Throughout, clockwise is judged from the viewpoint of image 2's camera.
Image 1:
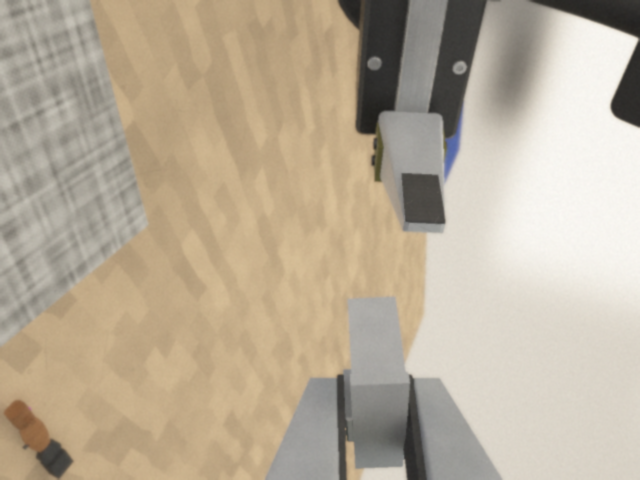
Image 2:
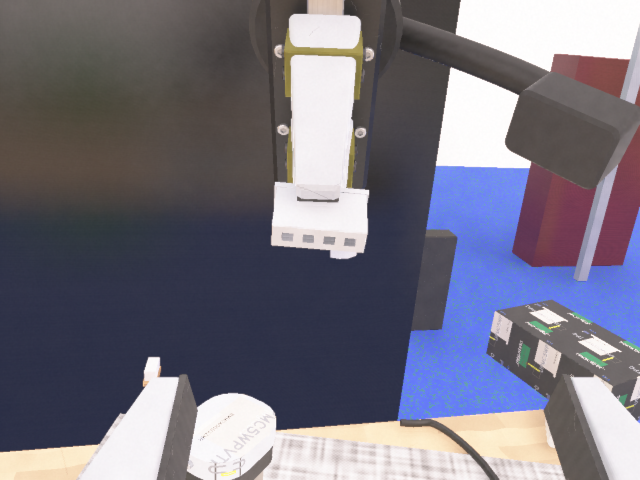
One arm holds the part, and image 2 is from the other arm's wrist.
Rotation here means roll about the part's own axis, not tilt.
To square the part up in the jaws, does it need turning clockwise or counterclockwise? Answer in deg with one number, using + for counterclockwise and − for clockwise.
+4
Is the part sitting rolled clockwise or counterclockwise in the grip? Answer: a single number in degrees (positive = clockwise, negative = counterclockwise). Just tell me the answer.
+4
